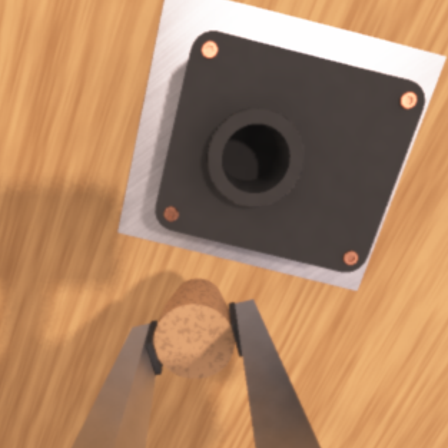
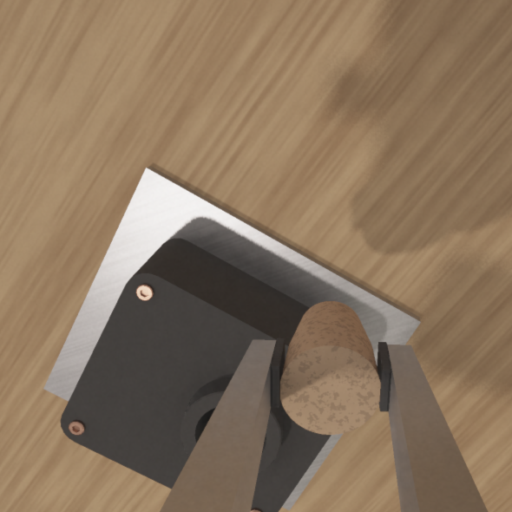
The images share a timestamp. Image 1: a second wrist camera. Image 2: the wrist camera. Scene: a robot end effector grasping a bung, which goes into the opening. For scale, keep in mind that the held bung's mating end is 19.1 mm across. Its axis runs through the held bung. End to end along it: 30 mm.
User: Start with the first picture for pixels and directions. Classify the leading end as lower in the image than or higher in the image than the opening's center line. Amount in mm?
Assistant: lower, 41.6 mm

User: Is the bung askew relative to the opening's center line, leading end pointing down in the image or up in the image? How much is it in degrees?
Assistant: down, 1°

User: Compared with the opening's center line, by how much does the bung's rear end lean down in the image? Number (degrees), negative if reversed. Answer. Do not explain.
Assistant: -1

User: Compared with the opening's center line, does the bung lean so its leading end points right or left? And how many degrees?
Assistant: right, 1°

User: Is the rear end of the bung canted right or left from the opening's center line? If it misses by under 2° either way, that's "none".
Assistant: none

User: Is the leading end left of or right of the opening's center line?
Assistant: left

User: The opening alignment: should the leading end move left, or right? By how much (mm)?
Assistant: right, 15.9 mm

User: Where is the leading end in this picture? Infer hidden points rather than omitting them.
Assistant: x=198, y=301

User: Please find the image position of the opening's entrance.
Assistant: x=255, y=159

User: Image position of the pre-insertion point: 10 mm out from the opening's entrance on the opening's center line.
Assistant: x=259, y=162

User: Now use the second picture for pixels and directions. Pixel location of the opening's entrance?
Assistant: x=230, y=437

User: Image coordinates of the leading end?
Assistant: x=330, y=329

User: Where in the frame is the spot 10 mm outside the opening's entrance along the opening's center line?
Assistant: x=224, y=458

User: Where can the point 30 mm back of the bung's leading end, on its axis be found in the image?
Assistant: x=330, y=391

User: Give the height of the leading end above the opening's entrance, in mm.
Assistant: 7.0 mm

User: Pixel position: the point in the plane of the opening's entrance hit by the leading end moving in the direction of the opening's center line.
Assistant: x=331, y=318

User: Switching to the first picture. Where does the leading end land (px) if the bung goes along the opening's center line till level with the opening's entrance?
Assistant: x=198, y=294

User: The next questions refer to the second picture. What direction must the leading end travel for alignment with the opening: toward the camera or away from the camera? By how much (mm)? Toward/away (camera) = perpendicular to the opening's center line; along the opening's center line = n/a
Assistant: away, 39.8 mm

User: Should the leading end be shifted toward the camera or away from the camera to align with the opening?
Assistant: away

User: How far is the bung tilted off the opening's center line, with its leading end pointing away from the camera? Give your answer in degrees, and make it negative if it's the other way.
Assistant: -1
